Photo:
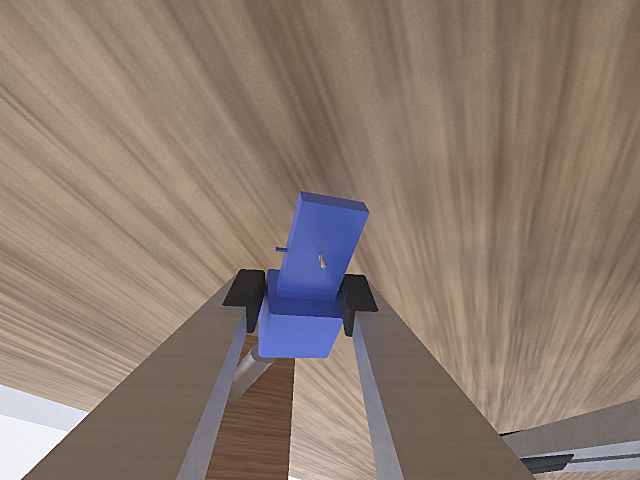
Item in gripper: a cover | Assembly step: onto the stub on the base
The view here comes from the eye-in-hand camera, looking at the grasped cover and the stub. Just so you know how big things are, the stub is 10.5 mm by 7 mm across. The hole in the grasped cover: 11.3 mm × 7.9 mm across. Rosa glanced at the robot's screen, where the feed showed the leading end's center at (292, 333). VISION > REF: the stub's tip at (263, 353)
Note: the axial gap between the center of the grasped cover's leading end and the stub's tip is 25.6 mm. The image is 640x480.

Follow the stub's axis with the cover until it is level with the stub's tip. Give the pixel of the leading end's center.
(265, 362)
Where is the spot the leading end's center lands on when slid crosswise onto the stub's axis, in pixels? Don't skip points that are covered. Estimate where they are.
(289, 323)
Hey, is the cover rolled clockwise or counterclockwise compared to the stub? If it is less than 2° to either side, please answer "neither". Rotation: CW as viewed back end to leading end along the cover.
Counterclockwise
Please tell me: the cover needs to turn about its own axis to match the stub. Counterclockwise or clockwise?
Clockwise
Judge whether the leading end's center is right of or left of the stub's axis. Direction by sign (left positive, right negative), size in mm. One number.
-1
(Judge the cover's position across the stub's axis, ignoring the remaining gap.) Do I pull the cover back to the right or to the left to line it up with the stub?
left
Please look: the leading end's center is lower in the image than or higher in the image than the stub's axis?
Lower
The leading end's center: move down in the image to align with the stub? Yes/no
No
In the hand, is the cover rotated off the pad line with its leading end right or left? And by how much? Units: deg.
11° left
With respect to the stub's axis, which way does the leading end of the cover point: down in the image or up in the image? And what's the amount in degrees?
11° down
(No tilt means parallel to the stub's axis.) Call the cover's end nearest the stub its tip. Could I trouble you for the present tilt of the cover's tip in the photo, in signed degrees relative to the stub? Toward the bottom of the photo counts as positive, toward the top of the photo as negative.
+11°
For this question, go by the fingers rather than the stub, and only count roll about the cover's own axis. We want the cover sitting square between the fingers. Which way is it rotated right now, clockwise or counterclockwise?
Right now it's rotated counterclockwise, by 9°.
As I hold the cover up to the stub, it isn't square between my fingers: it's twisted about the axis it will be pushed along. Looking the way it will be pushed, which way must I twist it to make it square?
Clockwise
